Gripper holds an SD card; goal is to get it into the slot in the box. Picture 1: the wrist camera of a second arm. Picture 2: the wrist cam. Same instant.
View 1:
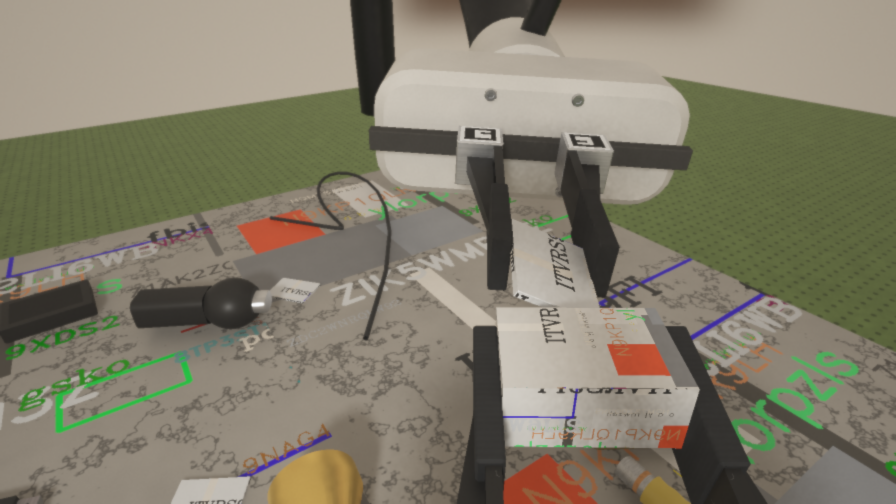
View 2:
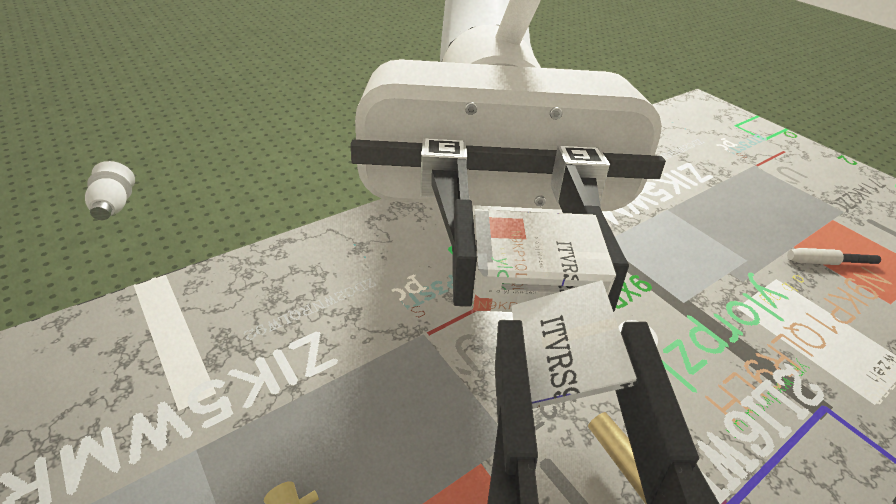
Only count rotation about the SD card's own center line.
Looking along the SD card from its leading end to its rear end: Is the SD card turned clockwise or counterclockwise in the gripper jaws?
clockwise
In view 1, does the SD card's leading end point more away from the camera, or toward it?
toward
